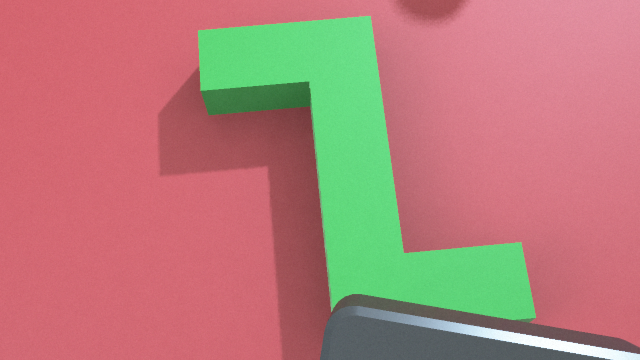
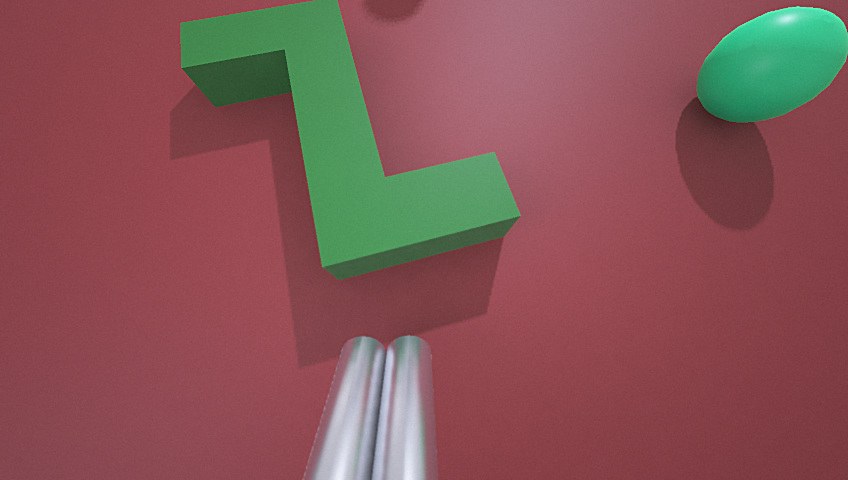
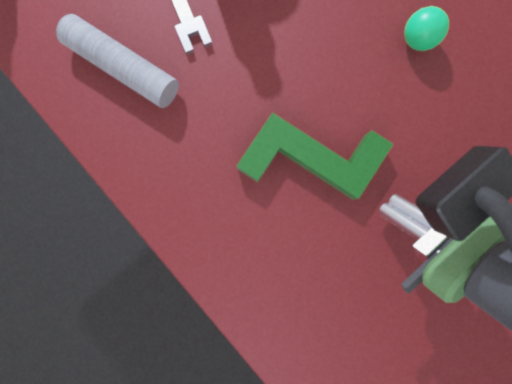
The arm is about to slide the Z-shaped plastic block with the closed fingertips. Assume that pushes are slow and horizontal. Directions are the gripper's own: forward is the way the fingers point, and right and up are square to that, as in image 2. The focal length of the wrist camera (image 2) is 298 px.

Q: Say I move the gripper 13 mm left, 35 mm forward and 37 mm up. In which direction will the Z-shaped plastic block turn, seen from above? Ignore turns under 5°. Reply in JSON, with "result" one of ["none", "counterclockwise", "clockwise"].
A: {"result": "none"}

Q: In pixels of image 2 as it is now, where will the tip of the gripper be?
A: (355, 206)

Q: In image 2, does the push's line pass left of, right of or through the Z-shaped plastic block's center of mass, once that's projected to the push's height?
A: Through it

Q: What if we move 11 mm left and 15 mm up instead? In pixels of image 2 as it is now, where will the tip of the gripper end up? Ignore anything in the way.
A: (348, 317)

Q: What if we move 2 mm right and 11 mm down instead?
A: (393, 377)
